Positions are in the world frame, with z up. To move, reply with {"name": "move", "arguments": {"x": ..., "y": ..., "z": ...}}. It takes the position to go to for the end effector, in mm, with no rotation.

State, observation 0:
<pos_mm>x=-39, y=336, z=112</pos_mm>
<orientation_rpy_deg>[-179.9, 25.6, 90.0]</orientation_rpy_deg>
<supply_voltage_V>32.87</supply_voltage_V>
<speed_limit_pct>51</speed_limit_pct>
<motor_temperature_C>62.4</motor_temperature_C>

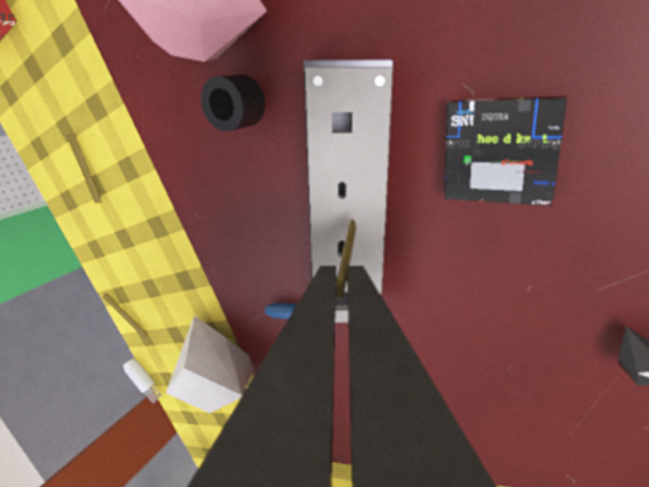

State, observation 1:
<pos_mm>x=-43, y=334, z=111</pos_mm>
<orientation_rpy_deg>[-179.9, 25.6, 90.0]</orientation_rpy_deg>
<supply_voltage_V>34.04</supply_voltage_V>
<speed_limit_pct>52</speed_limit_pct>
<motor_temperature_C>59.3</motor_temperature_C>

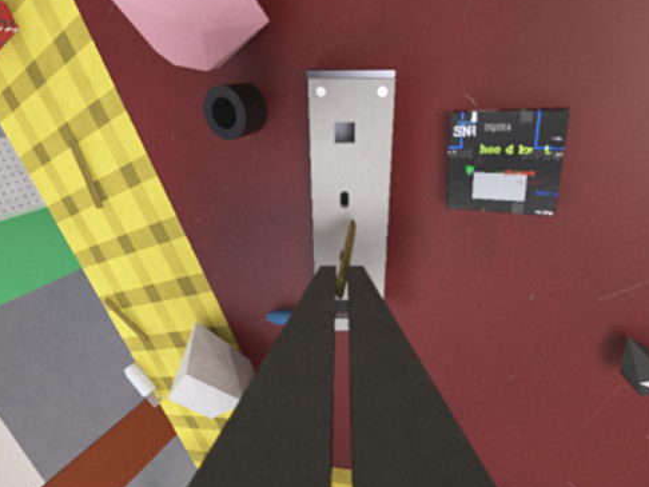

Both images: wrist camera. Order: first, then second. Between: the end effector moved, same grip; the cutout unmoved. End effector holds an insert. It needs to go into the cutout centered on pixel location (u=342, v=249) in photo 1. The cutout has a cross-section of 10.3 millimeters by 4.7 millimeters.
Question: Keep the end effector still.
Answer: {"name": "move", "arguments": {"x": -43, "y": 334, "z": 111}}
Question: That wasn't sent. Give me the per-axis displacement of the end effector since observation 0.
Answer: x=-4, y=-2, z=-1
